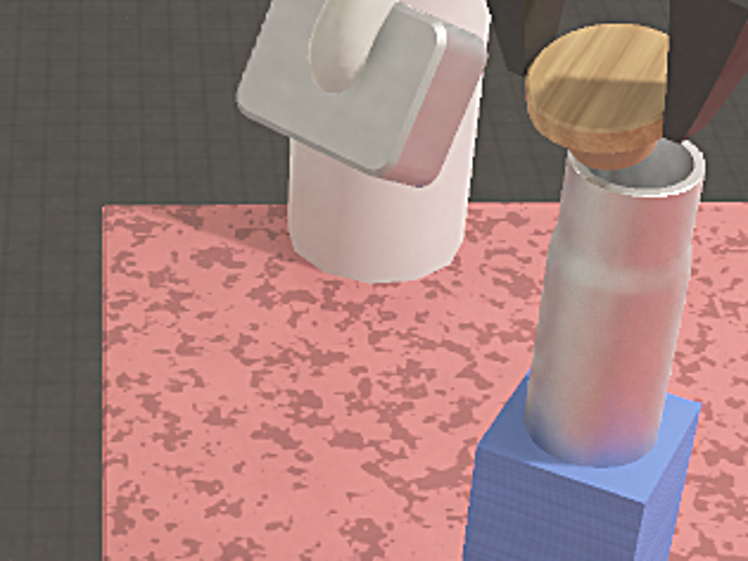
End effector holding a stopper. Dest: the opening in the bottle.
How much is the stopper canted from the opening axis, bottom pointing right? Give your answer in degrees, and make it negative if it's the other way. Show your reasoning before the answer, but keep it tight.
Bottom at [612, 140]
20 mm back along its center line: [609, 84]
If it were straight, that would be at [622, 76]
The difference has a component of 12.2 px left
At about 3.74 px/mm, that's 12.2 / 3.74 = 3.3 mm
Its upper end leans asin(3.3 / 20) = 9° that way, so its bottom points right
Final answer: 9

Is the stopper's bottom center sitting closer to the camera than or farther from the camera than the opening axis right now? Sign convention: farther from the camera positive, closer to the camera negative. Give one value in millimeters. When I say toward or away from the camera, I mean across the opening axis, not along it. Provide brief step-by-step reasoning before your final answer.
Bottom at [612, 140], opening at [636, 157]
Gap along the axis ≈ 8.4 mm
Pushed straight in, it lands at [608, 166]
Its miss has a component of 12.1 px closer to the camera
Scale that way ≈ 1.88 px/mm
Offset = 12.1 / 1.88 = 6.4 mm
Final answer: -6.4

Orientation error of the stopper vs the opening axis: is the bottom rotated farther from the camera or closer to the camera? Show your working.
If it were straight, the stopper would be seen about 59° from end-on
It's seen about 48° from end-on
Its upper end leans 59 - 48 = 11° closer to the camera, so its bottom points farther from the camera
Final answer: Farther
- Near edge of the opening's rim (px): [631, 188]
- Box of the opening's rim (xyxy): [579, 128, 694, 189]
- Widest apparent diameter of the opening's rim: 115 px
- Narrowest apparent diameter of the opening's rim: 60 px
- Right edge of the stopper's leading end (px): [656, 141]
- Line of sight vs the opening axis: 59°
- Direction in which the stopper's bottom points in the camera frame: [0.18, 0.64, 0.75]
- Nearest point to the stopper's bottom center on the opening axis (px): [641, 132]
